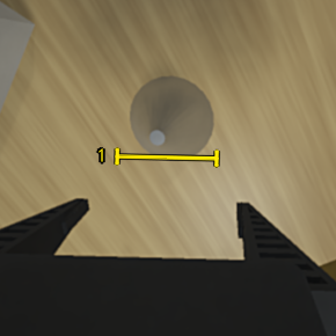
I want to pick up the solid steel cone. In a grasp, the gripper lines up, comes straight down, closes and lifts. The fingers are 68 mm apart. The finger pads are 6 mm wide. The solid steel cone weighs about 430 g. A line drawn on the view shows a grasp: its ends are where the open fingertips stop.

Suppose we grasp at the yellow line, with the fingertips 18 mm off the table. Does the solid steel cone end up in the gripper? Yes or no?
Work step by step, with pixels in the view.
Open fingertips: [117, 156] and [216, 158]
Way in: clear.
The fingers overlap it by 5 mm from their tips.
They only catch its edge, so the first finger pushes it aside.
Answer: No
